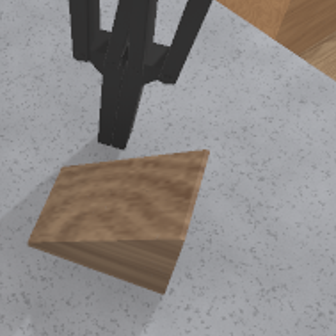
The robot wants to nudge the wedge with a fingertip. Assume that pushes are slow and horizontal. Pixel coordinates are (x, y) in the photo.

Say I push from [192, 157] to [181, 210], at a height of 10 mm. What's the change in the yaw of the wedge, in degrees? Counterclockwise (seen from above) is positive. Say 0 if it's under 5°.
-16
